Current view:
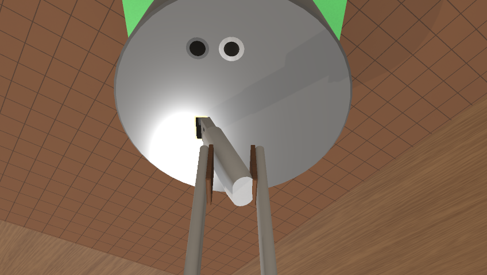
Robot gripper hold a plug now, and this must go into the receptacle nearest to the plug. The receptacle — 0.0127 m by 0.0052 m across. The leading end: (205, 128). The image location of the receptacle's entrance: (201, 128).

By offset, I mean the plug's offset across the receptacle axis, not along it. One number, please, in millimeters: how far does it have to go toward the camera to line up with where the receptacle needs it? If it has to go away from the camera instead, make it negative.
-2.1 mm
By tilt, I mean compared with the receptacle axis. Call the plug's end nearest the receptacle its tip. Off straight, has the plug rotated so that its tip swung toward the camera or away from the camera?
Away from the camera
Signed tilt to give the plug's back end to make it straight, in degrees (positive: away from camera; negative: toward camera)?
+9.9°
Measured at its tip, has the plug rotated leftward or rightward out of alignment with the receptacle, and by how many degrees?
Leftward, 17.8°
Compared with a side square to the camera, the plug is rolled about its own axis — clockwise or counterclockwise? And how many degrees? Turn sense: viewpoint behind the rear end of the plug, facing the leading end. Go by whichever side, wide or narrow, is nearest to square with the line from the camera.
Clockwise, 24.4 degrees
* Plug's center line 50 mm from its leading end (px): (241, 188)
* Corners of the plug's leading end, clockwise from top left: (200, 117), (209, 116), (210, 138), (201, 140)
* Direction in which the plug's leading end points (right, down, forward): [-0.35, -0.46, 0.82]
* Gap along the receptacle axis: 3.0 mm
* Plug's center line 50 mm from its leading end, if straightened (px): (196, 206)
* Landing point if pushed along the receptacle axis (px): (206, 125)
